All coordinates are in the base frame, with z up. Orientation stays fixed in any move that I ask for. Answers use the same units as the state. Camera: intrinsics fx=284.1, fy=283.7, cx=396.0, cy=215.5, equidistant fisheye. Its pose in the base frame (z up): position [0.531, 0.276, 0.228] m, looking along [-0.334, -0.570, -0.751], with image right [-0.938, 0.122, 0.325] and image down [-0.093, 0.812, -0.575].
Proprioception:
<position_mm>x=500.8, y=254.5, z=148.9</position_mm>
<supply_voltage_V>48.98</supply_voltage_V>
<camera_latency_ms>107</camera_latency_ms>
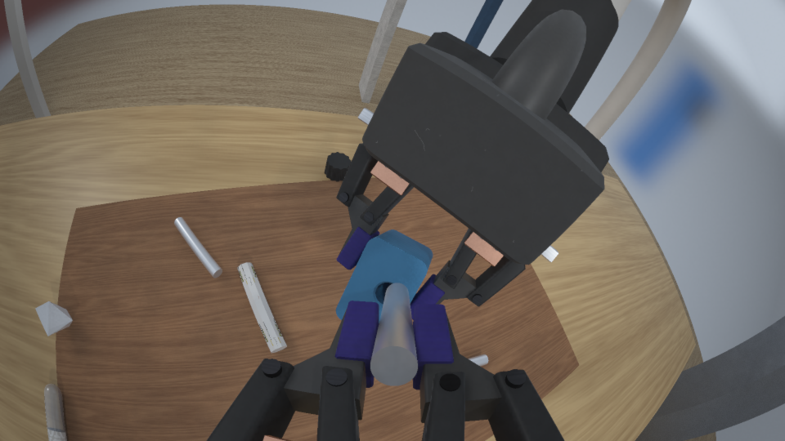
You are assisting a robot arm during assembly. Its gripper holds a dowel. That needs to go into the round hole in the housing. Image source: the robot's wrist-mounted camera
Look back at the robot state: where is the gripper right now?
x=500.8, y=254.5, z=148.9
